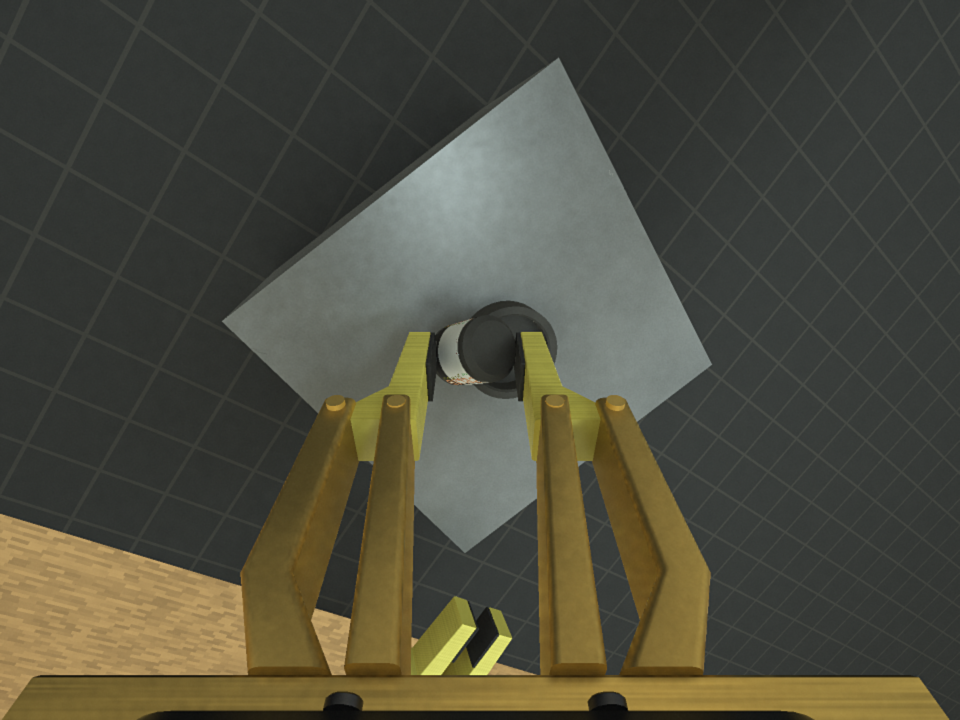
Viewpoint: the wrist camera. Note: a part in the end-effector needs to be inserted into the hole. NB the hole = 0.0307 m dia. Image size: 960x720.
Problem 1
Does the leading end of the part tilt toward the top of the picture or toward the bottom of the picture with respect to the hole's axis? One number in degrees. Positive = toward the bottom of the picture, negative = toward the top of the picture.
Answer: 22
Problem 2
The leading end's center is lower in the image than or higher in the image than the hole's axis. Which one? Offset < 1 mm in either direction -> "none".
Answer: higher
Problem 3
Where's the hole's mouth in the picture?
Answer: (511, 354)
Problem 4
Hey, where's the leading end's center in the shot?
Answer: (453, 355)
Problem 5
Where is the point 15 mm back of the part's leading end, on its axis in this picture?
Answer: (477, 350)
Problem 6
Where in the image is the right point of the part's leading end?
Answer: (473, 354)
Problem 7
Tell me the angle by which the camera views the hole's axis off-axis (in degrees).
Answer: 27
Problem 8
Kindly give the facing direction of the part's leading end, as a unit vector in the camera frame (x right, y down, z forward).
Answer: [-0.57, 0.10, 0.81]
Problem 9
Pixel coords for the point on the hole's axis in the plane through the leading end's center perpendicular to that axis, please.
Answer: (518, 361)
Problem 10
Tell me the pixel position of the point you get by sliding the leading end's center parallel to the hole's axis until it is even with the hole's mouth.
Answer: (449, 348)
